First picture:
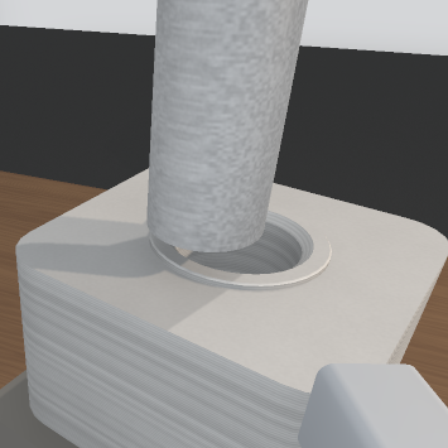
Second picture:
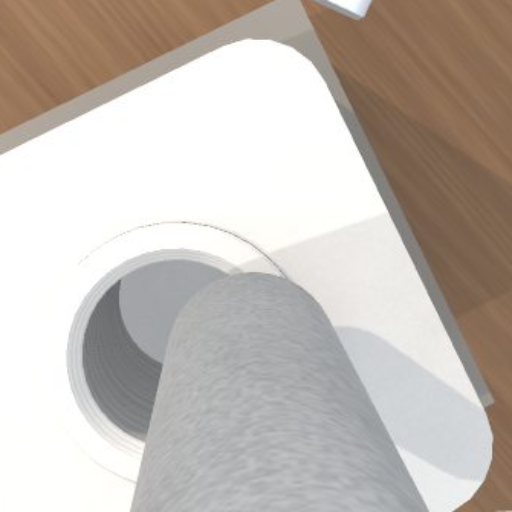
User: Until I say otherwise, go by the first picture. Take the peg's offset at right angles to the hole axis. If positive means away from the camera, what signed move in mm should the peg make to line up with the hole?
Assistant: +9 mm
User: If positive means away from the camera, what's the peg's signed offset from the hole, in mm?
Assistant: -9 mm
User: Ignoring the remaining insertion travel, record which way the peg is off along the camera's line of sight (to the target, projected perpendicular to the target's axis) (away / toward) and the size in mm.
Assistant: Toward, 9 mm
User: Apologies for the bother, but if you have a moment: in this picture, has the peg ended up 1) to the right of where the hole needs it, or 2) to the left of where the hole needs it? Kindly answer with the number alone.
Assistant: 2
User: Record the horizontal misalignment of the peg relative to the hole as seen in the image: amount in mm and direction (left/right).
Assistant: 8 mm left
